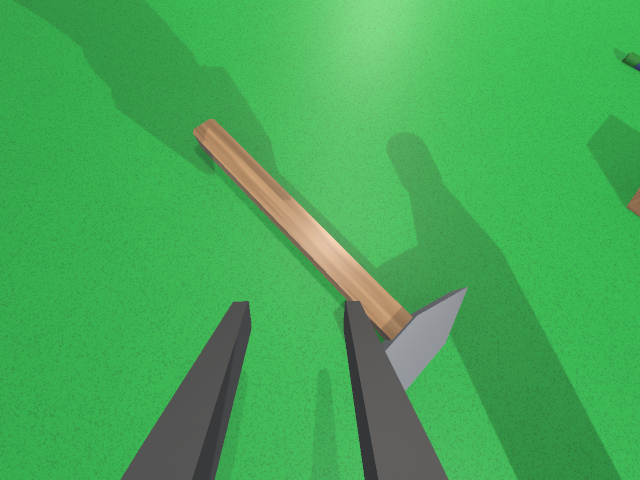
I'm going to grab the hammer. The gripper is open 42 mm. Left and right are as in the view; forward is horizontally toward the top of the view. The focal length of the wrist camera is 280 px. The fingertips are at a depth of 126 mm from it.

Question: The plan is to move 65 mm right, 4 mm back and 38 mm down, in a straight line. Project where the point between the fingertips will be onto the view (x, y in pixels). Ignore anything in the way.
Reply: [412, 323]

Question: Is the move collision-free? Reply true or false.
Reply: true

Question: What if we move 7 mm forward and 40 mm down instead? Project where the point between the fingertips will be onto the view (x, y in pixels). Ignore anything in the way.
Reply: [300, 304]

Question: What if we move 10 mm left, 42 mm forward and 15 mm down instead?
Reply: [282, 236]

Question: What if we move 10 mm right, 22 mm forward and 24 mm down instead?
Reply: [318, 275]
